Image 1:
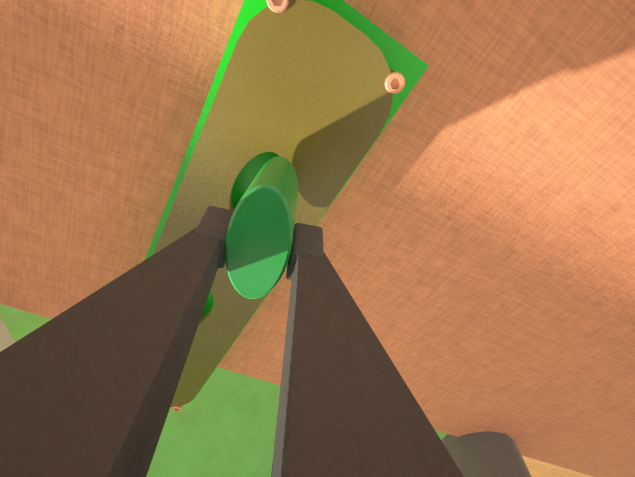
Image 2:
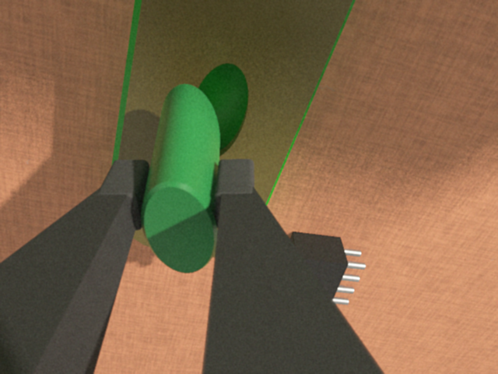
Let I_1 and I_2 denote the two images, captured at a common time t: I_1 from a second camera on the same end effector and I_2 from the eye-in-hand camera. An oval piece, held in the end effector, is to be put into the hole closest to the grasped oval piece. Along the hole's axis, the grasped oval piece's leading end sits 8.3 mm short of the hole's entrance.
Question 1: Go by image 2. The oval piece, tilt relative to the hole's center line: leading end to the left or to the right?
left

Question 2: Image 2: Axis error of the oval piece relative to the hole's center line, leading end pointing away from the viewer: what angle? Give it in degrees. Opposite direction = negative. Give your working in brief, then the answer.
If it were straight, the oval piece would be seen about 28° from end-on
It's seen about 38° from end-on
Its back end leans 38 - 28 = 10° away from the viewer, so its leading end points toward the viewer
Final answer: -10

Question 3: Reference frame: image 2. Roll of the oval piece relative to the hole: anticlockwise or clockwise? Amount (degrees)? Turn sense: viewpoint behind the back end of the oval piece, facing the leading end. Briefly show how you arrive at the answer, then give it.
Across its leading end, its midline runs from (165, 132) to (216, 131)
Matched to the hole, that would run from (165, 126) to (216, 137)
So it's rolled about 18° anticlockwise
Final answer: anticlockwise, 18 degrees

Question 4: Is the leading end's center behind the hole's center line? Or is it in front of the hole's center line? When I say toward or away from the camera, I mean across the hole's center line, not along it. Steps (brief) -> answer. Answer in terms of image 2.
Image 2: leading end at (191, 132), hole at (217, 115)
Image 1: leading end at (273, 201), hole at (256, 190)
Let g be the gap along the axis, d the offset away from image 2's camera, and s the offset to the right in image 2
s ≈ -6.4 mm
In image 2 it looks 5.8 mm out along the axis: 0.42 g + 0.91 d + 0.06 s = 5.8
In image 1 it looks 1.8 mm out along the axis: 0.47 g - 0.88 d - 0.08 s = 1.8
Solving: g = 8.3 mm, d = 3.0 mm
Final answer: behind
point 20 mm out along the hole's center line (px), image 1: (247, 219)
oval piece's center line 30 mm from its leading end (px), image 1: (261, 237)
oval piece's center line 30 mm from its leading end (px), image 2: (182, 214)
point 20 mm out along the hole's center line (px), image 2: (212, 148)
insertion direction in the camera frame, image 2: [-0.01, -0.57, 0.82]
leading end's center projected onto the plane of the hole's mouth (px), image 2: (194, 119)
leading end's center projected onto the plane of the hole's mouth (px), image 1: (276, 190)

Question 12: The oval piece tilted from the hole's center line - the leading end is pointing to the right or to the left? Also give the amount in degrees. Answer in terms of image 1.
right, 3 degrees

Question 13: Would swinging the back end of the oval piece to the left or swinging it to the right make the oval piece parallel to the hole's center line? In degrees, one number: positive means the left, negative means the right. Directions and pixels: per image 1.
-3
